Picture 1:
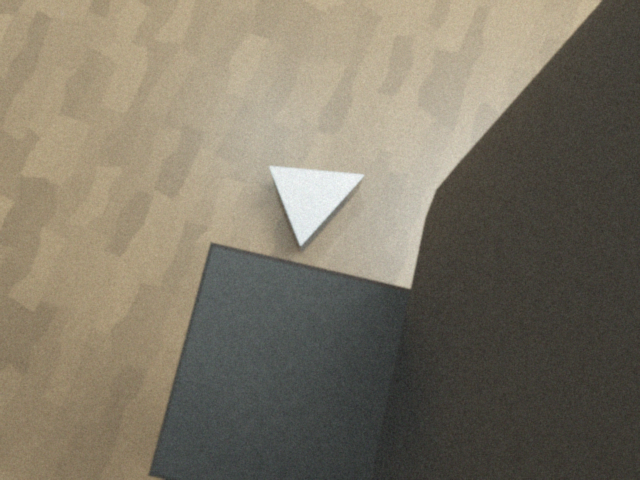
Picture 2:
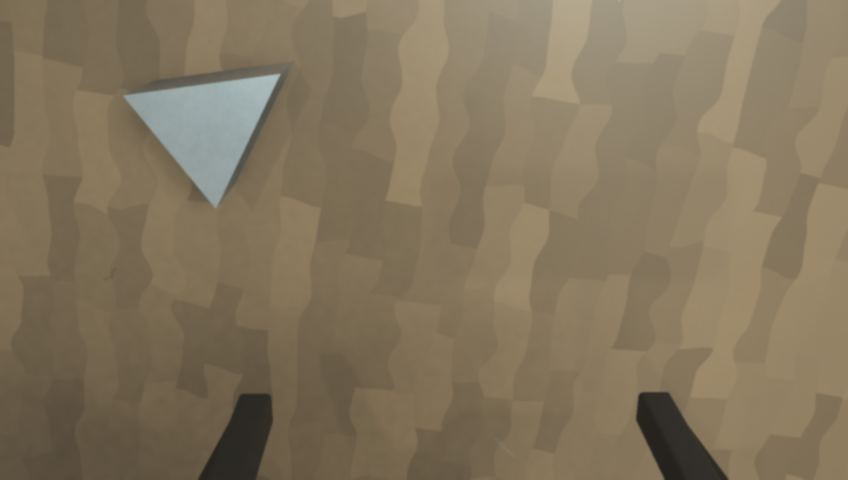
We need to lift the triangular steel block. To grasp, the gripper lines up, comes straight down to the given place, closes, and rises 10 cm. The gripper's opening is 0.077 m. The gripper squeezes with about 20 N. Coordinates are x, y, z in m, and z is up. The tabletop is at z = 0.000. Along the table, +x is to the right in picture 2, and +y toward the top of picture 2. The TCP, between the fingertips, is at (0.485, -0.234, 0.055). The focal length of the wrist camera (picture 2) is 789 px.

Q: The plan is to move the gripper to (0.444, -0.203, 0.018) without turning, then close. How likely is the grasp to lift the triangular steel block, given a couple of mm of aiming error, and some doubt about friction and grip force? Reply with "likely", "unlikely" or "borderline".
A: unlikely
